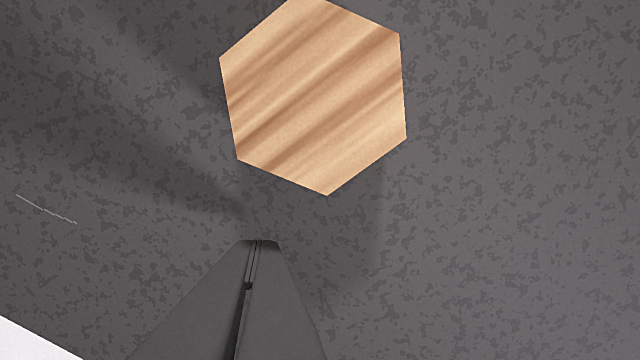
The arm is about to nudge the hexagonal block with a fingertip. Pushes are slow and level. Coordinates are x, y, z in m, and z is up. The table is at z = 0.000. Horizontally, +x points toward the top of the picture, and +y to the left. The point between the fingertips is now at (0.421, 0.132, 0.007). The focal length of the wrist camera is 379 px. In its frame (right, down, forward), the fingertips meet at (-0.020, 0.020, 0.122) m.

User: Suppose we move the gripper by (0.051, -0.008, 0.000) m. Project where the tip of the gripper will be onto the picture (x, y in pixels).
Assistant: (278, 79)

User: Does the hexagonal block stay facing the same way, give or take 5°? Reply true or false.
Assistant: false
